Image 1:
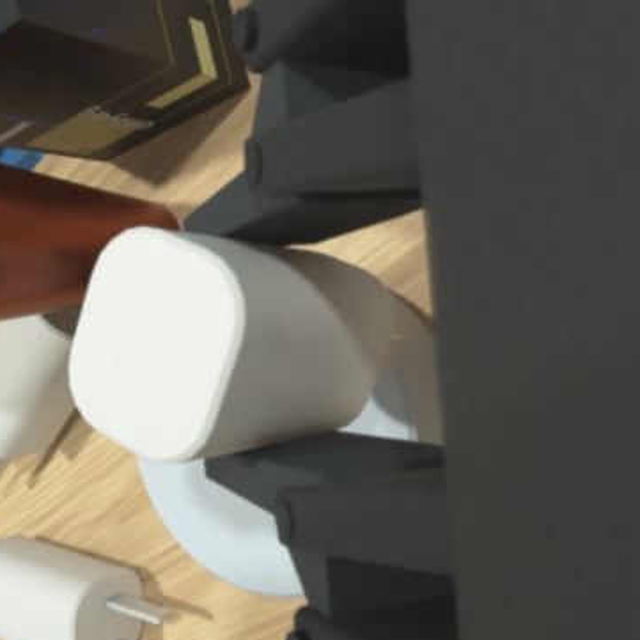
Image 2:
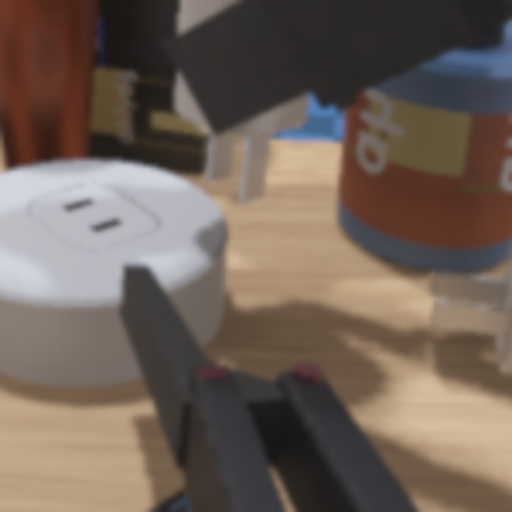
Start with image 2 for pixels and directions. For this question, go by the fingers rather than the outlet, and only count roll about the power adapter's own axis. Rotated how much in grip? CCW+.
-26.3°
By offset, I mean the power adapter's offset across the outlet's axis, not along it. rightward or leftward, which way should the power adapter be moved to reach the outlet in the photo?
leftward
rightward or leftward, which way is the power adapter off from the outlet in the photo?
rightward
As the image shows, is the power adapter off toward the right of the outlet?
Yes
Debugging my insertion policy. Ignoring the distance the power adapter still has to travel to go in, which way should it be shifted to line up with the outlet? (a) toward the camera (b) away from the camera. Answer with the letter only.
b
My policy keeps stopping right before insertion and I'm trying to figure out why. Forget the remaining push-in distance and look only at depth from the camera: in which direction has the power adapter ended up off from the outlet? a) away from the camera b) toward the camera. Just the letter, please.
b
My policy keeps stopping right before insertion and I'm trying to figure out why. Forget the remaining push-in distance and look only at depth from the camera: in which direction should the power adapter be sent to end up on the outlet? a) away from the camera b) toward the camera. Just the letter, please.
a
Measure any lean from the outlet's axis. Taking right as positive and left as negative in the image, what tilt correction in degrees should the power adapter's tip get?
2.6°
